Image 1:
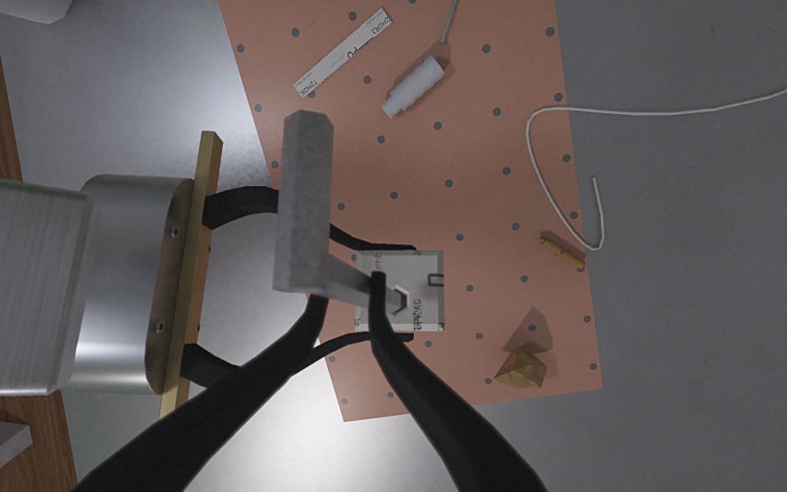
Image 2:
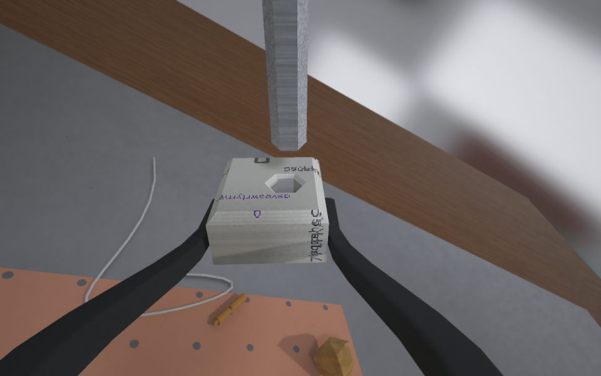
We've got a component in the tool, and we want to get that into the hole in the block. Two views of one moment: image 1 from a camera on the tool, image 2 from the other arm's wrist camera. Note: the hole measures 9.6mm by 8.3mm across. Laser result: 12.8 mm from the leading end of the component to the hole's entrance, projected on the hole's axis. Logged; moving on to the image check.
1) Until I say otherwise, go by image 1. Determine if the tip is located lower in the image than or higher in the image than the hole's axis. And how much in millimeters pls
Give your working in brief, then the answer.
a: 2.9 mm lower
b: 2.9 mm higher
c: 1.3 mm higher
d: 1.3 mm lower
Tip at (389, 301), hole at (395, 300)
Gap along the axis ≈ 12.8 mm
Pushed straight in, it lands at (391, 304)
Its miss has a component of 3.5 px down in the image
Scale that way ≈ 2.71 px/mm
Offset = 3.5 / 2.71 = 1.3 mm
Answer: d
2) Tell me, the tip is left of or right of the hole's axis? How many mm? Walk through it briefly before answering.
Tip at (389, 301), hole at (395, 300)
Gap along the axis ≈ 12.8 mm
Pushed straight in, it lands at (391, 304)
Its miss has a component of 3.9 px left
Scale that way ≈ 2.69 px/mm
Offset = 3.9 / 2.69 = 1.4 mm
Answer: 1.4 mm left
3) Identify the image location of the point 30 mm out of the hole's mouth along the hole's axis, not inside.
(391, 292)
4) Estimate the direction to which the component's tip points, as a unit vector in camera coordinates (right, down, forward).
[0.19, 0.22, 0.96]
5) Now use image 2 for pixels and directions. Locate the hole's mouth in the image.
(285, 182)
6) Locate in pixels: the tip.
(289, 143)
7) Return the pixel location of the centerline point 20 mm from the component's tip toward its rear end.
(287, 66)
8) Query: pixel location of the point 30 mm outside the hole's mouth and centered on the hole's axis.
(282, 74)
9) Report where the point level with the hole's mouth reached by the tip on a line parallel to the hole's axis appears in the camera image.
(289, 185)
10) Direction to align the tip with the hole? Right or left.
Left
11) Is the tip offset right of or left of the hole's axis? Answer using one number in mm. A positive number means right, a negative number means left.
1.3
